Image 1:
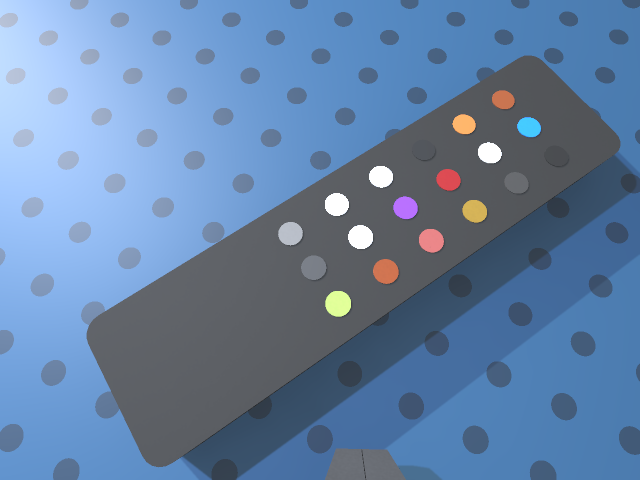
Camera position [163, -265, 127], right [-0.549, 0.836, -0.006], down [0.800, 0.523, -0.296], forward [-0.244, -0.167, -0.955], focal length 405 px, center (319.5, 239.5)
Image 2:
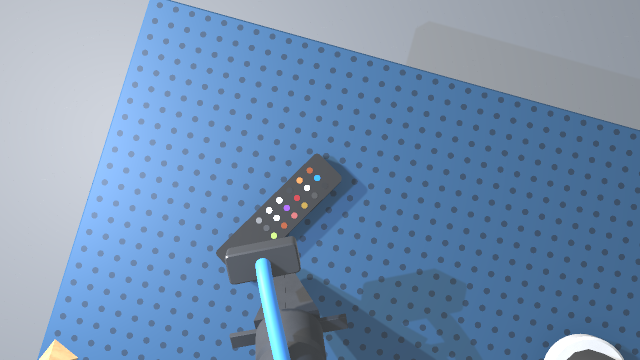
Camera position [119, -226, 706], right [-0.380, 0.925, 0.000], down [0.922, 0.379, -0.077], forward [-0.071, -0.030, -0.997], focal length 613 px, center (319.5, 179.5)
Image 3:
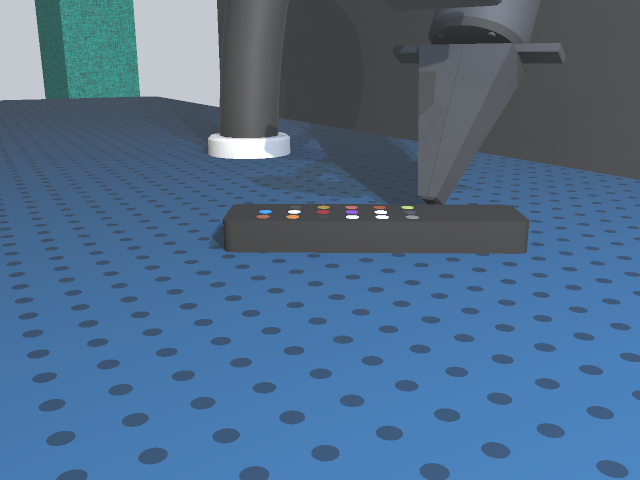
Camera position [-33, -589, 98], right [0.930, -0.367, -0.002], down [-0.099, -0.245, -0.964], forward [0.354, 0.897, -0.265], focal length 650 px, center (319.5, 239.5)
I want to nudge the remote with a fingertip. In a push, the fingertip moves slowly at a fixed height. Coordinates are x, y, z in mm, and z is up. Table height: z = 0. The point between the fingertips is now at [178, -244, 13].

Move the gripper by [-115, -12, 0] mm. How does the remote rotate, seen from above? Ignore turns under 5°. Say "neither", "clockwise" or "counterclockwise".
counterclockwise

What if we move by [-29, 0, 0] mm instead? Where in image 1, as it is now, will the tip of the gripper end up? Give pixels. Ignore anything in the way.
[416, 365]
